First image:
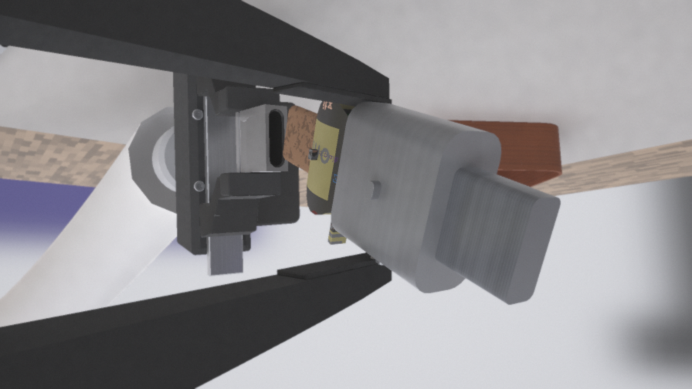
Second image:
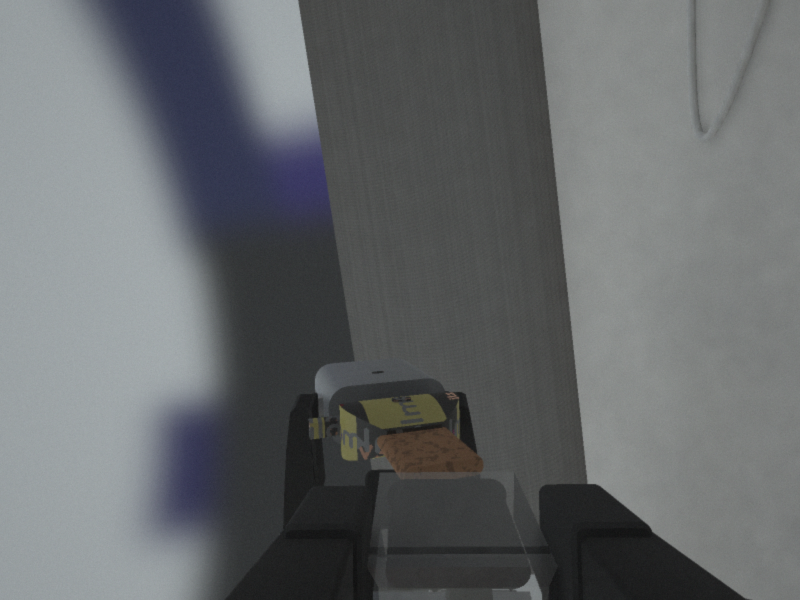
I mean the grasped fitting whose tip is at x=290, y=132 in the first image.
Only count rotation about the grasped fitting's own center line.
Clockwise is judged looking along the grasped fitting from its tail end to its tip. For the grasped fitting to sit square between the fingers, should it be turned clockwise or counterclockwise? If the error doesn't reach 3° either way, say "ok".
ok
